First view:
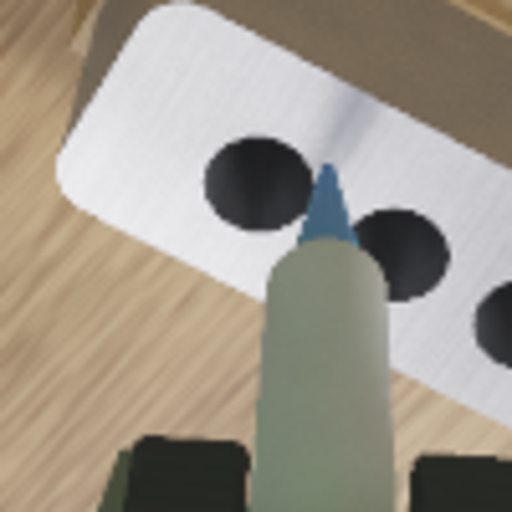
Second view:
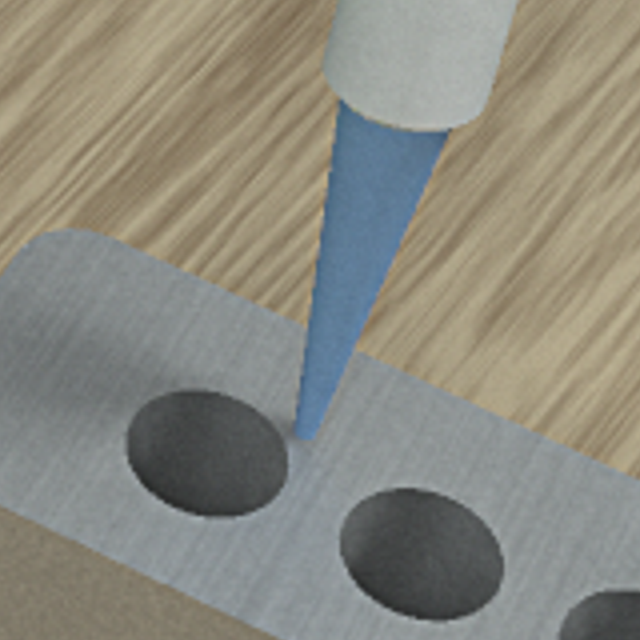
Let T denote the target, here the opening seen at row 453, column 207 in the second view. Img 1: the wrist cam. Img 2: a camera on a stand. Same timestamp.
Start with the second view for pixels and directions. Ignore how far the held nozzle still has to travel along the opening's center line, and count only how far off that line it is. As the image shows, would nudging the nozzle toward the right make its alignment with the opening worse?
Yes

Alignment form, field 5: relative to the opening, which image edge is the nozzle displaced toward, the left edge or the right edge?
Right edge

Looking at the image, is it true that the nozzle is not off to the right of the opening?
No

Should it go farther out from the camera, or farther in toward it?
Farther in toward the camera, 4.5 mm.

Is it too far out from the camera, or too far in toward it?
Too far out from the camera, 4.5 mm.

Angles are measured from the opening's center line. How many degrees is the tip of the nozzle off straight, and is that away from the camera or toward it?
8.2°, toward the camera

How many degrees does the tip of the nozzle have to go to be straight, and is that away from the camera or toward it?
8.2°, away from the camera

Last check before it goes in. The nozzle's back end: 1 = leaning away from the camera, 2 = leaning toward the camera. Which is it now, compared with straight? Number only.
1
